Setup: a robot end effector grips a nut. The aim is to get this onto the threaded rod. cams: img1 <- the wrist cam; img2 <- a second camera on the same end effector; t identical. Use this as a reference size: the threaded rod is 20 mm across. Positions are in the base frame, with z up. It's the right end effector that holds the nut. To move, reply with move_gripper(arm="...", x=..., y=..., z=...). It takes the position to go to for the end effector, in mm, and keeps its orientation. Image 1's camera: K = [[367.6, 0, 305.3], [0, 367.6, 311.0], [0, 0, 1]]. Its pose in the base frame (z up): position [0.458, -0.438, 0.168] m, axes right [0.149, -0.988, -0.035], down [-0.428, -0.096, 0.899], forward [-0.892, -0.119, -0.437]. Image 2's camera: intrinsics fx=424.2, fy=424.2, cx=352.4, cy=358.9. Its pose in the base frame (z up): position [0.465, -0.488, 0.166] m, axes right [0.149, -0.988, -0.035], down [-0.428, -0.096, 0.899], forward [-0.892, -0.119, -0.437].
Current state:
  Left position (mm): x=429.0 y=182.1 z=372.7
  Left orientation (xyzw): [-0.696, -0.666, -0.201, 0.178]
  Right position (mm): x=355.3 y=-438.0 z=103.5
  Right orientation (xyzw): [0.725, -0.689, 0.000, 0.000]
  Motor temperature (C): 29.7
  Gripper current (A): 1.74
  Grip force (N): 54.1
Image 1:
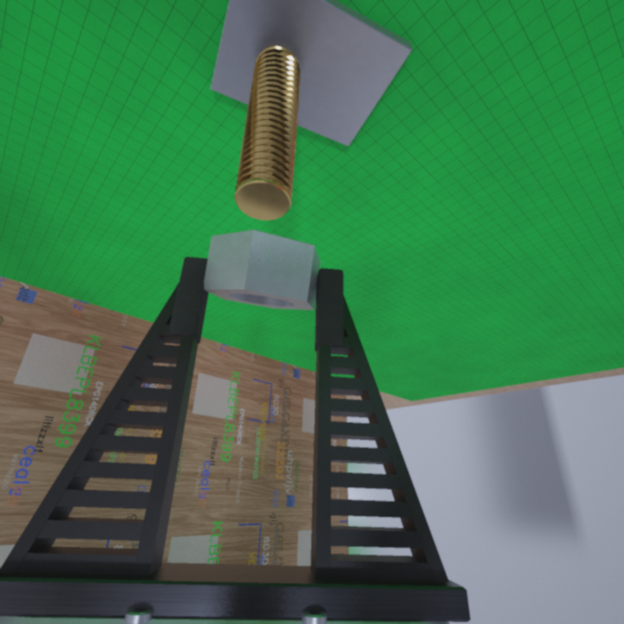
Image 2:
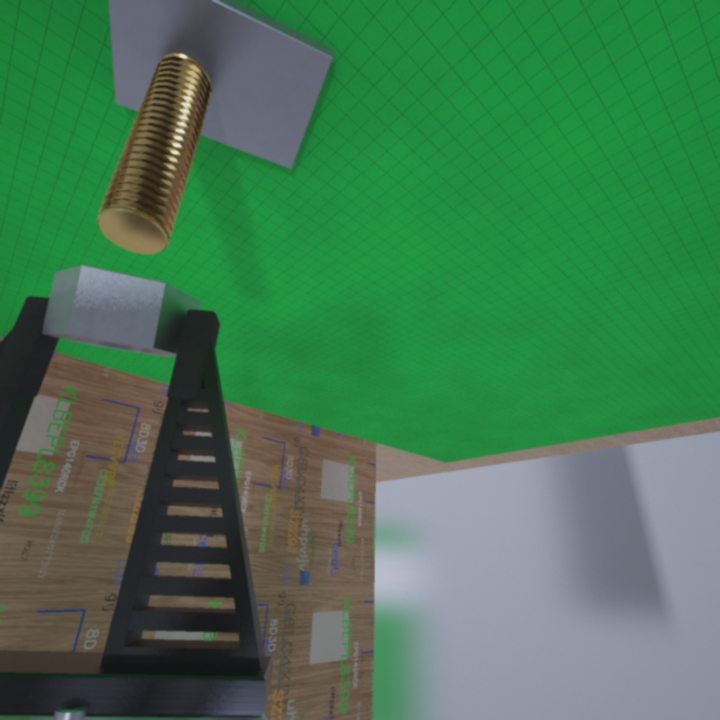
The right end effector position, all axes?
x=355.3 y=-438.0 z=103.5
